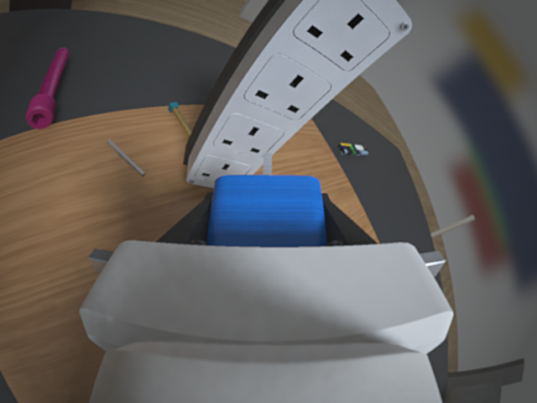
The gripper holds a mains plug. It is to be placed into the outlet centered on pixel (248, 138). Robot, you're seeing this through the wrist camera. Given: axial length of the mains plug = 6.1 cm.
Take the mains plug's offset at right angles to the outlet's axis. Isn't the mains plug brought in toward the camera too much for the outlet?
Yes
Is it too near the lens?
Yes
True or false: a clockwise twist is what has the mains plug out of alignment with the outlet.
False
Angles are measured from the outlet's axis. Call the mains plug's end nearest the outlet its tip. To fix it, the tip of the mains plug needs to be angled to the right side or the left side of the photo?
It needs to be angled to the left side.
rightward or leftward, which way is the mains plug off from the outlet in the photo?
rightward
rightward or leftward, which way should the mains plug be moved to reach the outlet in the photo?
leftward
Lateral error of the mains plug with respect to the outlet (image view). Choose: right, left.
Right
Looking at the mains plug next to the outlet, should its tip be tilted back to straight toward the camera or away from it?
Its tip should be tilted back toward the camera.
